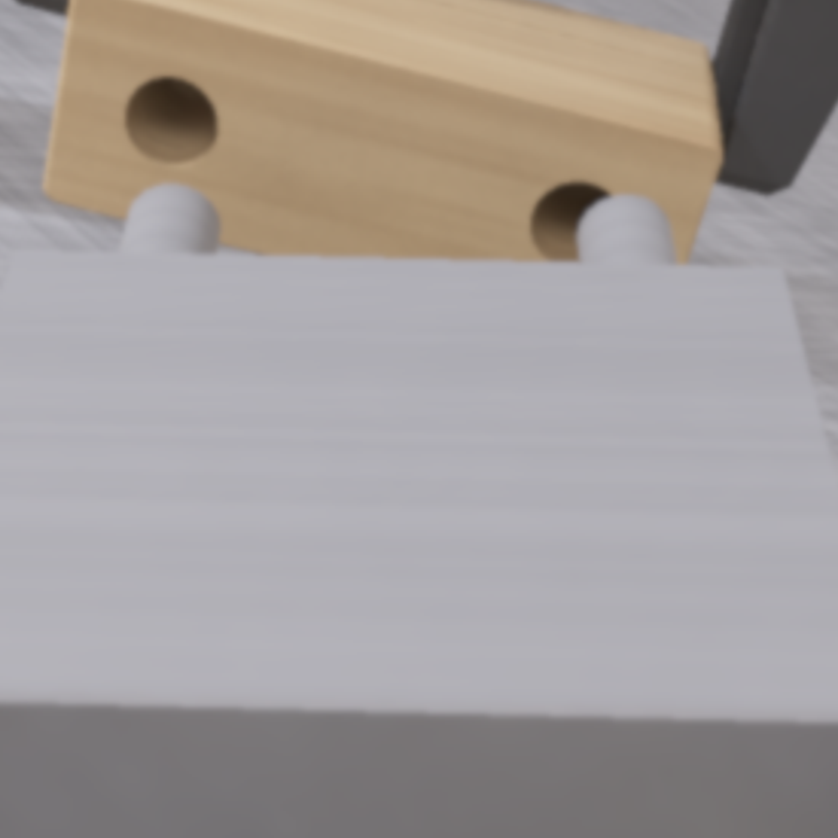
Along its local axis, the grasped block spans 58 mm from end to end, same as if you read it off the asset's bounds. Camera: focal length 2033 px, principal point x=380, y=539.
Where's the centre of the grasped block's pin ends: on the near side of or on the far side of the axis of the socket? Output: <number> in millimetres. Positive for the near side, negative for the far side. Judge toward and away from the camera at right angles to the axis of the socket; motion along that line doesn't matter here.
1.4
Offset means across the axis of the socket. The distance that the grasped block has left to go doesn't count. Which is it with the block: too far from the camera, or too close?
Too close to the camera, 1.4 mm.
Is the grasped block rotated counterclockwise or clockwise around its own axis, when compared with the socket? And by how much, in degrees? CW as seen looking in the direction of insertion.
Counterclockwise, 12 deg
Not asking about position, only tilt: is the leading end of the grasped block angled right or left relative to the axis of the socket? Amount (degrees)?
Left, 6 deg
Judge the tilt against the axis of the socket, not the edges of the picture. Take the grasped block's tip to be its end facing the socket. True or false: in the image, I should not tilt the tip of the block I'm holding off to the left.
True
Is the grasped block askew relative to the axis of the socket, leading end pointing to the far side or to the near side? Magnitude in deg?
Near side, 6 deg
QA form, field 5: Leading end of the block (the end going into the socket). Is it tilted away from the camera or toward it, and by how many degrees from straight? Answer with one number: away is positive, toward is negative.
-6°
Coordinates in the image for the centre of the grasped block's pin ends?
x=399, y=226
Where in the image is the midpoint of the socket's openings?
x=375, y=174
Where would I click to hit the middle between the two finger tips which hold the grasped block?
x=388, y=666
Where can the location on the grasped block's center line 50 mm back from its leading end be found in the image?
x=387, y=694
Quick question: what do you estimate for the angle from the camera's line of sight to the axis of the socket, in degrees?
22 deg
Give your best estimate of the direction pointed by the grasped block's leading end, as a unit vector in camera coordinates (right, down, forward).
[0.02, -0.63, 0.78]
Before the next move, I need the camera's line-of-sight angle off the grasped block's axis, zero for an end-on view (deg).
30 deg
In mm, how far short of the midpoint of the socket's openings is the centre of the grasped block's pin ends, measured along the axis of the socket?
12.1 mm
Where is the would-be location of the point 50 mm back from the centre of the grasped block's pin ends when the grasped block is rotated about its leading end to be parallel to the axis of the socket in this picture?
x=312, y=593
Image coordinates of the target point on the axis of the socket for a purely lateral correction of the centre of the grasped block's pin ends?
x=358, y=233
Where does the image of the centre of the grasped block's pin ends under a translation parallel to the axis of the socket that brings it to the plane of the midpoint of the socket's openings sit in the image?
x=413, y=167
